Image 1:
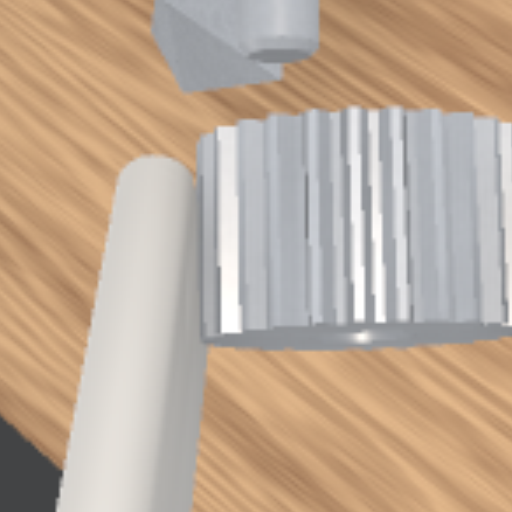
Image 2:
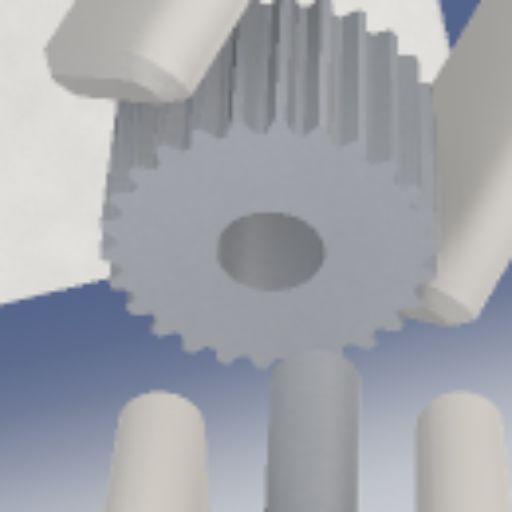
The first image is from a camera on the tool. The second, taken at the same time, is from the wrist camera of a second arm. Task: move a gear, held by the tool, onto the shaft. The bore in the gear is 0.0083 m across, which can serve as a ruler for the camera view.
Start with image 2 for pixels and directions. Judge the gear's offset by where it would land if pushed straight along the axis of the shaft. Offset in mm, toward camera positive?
5.2 mm

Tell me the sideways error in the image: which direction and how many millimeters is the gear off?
Left, 3.8 mm

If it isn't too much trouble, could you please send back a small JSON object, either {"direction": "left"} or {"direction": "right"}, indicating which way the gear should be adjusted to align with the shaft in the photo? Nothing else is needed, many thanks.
{"direction": "right"}

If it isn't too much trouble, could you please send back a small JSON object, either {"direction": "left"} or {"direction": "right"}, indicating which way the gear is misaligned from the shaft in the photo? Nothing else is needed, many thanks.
{"direction": "left"}
